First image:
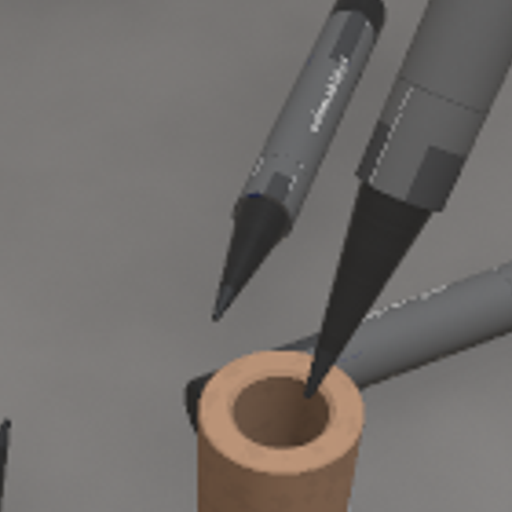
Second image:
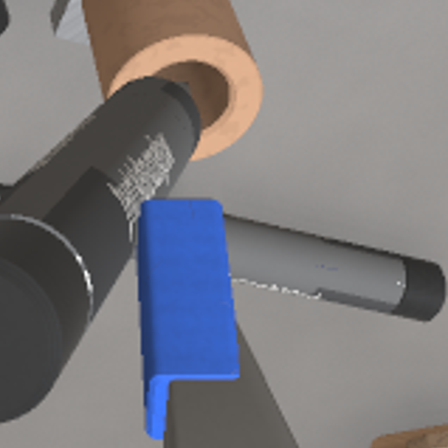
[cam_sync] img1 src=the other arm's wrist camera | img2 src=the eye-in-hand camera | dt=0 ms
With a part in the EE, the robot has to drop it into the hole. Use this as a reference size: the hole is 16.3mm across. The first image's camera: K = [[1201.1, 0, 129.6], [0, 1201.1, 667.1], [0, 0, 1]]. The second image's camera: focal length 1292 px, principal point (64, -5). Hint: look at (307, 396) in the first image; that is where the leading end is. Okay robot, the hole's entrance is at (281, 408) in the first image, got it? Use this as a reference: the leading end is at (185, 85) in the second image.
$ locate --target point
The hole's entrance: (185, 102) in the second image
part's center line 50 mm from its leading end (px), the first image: (446, 85)
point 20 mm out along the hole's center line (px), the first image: (290, 316)
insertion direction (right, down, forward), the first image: [0.04, 0.52, 0.86]
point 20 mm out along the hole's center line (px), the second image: (209, 176)
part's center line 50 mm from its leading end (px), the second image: (133, 148)
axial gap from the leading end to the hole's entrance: 1.1 mm
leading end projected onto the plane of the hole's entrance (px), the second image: (183, 81)
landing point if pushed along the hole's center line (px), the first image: (306, 401)

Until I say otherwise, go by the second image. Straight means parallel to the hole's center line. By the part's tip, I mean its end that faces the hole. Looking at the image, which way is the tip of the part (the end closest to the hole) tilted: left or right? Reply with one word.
right

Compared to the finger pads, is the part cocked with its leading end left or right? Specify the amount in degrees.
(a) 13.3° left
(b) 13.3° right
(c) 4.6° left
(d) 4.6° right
b

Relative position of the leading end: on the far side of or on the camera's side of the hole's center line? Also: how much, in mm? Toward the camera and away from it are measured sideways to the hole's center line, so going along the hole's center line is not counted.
camera's side, 4.5 mm

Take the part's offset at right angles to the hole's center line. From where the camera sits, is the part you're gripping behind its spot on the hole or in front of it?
In front

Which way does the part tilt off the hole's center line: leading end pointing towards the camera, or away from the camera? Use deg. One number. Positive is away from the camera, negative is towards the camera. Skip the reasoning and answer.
31.1

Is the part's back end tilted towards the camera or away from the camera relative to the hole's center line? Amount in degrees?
towards, 31.1°

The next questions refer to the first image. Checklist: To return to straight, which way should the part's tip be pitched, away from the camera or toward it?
The tip should be pitched 28.2° away from the camera.
